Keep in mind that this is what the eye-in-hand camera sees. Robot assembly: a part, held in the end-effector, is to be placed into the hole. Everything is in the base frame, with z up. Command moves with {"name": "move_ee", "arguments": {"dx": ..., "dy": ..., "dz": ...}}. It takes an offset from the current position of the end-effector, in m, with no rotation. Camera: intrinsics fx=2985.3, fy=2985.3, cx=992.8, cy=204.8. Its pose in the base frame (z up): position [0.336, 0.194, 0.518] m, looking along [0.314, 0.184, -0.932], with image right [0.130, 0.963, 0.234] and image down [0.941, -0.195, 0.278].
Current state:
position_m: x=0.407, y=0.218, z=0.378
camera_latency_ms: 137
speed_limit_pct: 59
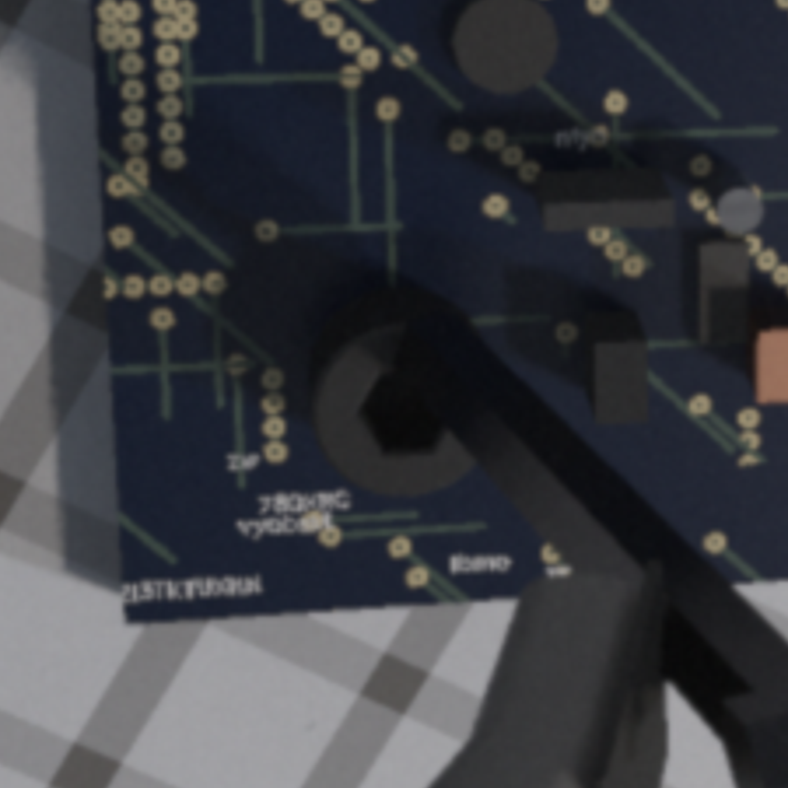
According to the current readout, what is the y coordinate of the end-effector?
0.218
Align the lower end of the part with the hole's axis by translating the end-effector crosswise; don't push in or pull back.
{"name": "move_ee", "arguments": {"dx": 0.004, "dy": -0.003, "dz": 0.000}}
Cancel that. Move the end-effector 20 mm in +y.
{"name": "move_ee", "arguments": {"dx": 0.000, "dy": 0.020, "dz": 0.000}}
